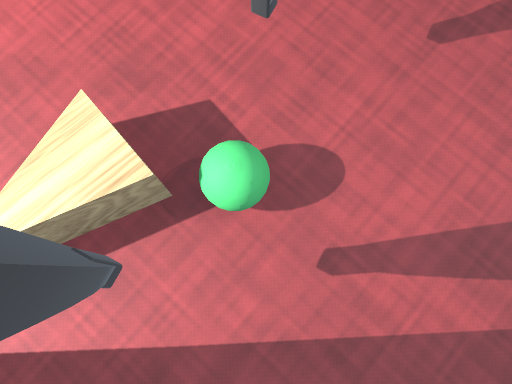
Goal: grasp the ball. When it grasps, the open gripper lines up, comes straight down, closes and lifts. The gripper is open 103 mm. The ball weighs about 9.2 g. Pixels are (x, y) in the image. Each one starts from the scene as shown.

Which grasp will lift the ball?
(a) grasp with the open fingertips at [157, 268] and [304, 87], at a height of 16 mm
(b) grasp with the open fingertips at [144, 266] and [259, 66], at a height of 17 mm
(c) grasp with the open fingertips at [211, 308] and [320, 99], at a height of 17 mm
(a)

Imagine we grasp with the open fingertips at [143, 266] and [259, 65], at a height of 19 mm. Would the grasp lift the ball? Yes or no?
No

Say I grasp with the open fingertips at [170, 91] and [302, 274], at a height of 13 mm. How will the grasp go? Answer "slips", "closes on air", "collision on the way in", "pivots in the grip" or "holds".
holds
